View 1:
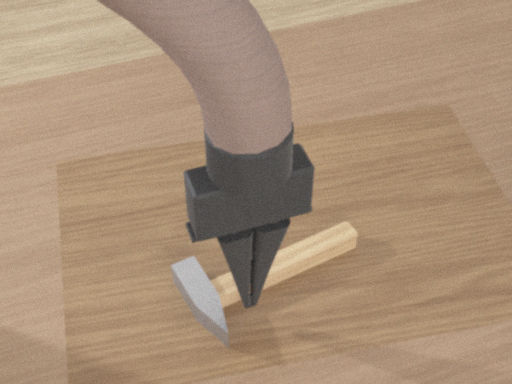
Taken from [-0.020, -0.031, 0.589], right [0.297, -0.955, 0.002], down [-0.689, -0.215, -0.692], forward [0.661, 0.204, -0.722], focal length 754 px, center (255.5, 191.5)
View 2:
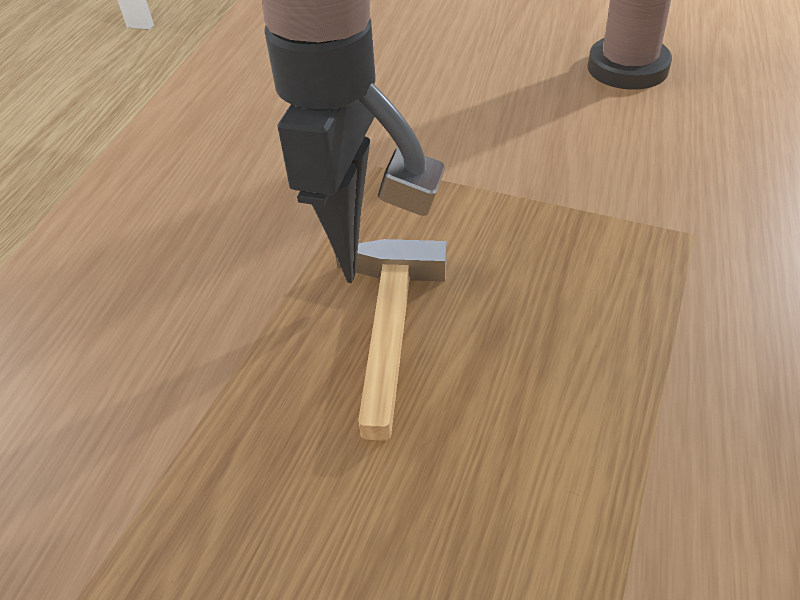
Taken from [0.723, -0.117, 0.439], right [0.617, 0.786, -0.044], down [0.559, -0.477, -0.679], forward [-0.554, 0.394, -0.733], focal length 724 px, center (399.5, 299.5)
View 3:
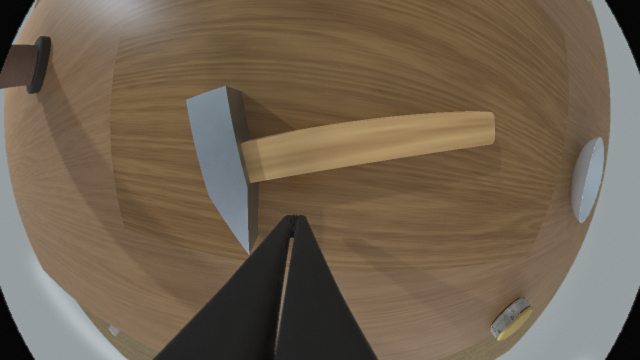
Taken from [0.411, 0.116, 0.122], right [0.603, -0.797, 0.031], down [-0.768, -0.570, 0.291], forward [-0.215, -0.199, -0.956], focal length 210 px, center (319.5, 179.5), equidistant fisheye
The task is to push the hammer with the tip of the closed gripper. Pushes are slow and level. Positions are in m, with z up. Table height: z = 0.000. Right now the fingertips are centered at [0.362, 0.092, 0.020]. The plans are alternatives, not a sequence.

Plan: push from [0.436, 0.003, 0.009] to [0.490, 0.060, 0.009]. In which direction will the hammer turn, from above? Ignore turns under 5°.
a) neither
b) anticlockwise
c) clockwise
b

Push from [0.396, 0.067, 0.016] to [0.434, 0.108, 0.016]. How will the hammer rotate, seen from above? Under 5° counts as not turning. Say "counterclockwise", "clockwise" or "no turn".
counterclockwise

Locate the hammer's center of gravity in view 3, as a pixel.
[242, 157]

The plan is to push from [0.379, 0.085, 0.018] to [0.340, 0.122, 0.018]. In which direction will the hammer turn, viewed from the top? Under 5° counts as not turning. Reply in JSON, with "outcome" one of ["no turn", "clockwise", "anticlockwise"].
{"outcome": "clockwise"}

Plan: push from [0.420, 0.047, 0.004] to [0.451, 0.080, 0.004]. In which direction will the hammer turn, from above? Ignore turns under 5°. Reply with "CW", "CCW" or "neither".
CCW

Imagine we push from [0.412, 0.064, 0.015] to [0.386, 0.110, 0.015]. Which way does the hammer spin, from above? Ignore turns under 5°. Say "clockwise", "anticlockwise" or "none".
anticlockwise

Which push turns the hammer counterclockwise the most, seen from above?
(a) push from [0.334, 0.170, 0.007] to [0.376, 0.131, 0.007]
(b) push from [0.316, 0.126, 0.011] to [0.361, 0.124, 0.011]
(b)

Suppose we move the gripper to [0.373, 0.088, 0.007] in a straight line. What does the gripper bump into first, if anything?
Nothing

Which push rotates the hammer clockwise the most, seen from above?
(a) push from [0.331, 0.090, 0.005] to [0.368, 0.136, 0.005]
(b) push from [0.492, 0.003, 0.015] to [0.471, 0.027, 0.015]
(a)

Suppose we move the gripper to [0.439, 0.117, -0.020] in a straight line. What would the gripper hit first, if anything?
The hammer

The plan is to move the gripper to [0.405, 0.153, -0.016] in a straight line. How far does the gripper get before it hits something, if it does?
About 0.022 m

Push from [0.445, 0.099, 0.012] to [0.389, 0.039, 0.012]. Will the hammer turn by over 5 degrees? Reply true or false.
true

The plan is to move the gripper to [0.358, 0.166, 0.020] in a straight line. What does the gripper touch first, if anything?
The hammer

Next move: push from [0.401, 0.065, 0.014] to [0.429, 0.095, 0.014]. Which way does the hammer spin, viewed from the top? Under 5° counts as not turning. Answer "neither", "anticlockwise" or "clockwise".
anticlockwise
